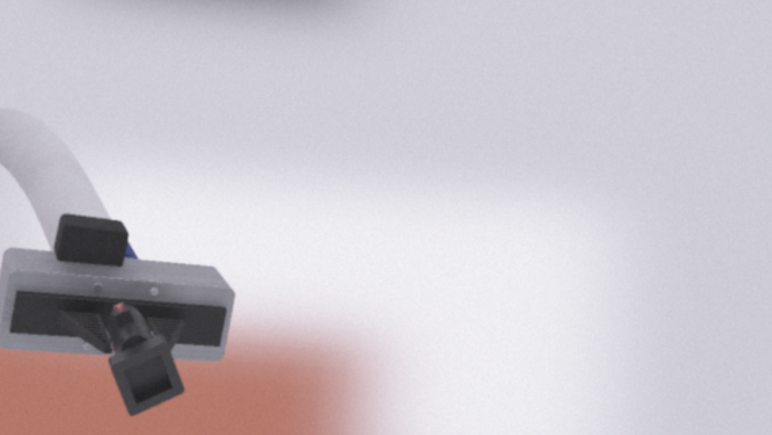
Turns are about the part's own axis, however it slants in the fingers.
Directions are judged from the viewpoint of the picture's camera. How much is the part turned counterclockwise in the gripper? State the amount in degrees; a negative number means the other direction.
30.0

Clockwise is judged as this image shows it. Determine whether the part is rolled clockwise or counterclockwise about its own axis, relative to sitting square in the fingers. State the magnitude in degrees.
counterclockwise, 30.0°
